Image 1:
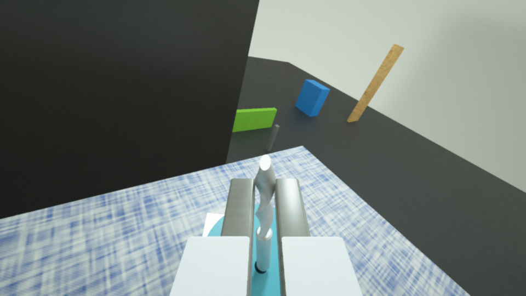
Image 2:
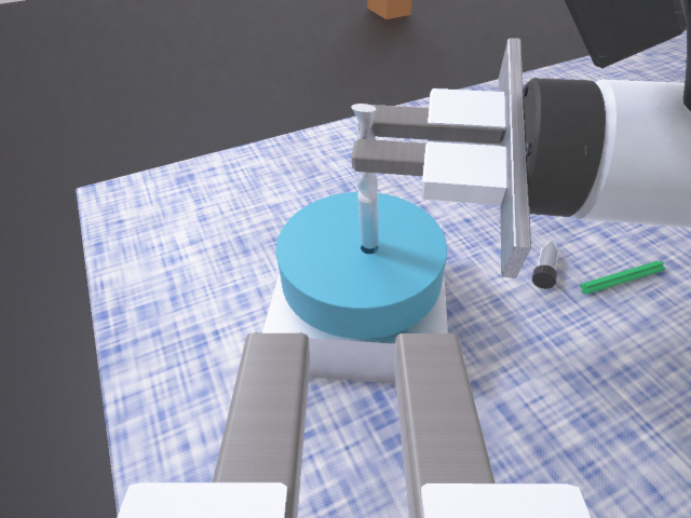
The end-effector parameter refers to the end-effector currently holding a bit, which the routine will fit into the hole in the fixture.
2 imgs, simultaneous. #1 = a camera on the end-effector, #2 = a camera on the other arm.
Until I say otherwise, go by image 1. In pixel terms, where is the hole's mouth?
x=261, y=266
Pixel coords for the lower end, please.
x=263, y=264
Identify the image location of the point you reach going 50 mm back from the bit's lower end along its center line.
x=264, y=230
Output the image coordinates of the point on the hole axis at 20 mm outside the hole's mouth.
x=268, y=255
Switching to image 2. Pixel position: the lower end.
x=369, y=242
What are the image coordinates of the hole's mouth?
x=369, y=248
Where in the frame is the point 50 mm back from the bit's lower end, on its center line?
x=367, y=191
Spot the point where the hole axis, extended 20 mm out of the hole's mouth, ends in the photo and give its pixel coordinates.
x=369, y=223
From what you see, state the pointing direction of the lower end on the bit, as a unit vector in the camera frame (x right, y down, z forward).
[0.07, 0.52, 0.85]
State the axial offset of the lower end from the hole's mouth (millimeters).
4.4 mm
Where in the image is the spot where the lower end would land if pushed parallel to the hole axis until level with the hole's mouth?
x=369, y=247
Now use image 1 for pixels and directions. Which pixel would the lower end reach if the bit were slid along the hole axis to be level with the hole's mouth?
x=261, y=266
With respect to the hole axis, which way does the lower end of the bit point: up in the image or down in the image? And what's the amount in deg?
down, 0.1 deg
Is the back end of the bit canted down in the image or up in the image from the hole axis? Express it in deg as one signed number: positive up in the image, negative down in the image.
0.1
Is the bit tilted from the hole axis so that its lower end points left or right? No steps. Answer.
right
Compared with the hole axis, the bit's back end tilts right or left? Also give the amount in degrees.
left, 15.1 deg
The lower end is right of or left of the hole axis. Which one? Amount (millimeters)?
right, 0.7 mm
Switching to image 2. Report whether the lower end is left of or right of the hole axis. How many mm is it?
right, 0.3 mm
